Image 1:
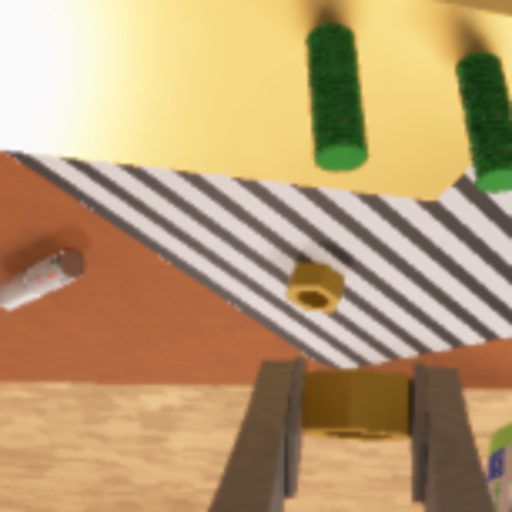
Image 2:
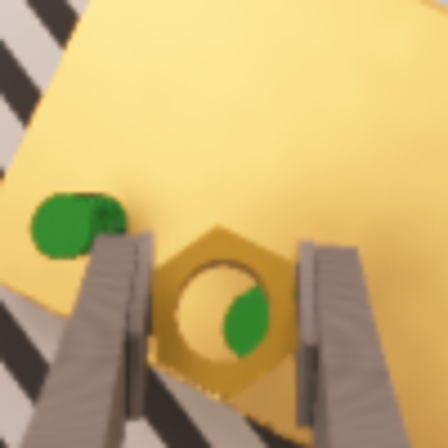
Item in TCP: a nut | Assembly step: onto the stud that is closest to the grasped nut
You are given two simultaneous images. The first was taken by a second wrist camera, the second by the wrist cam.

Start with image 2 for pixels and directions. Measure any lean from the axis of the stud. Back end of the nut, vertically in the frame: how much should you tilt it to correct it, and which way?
9°, down

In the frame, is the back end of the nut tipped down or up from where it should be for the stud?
up

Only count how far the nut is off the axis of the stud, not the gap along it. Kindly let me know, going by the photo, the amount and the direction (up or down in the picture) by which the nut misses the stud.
Up, 4.7 mm

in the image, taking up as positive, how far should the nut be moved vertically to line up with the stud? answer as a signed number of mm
-4.7 mm

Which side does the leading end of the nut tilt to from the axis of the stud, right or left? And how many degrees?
8° left
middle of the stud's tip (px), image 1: [341, 160]
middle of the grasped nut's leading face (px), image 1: [359, 377]
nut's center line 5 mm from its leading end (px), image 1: [358, 411]
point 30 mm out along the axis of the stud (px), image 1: [356, 329]
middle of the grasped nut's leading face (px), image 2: [223, 315]
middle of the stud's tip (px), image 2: [255, 327]
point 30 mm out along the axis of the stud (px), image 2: [227, 352]
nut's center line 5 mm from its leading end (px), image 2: [223, 312]
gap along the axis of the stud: 35.9 mm
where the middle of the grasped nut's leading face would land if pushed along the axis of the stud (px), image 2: [256, 292]
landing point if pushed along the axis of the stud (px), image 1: [341, 173]
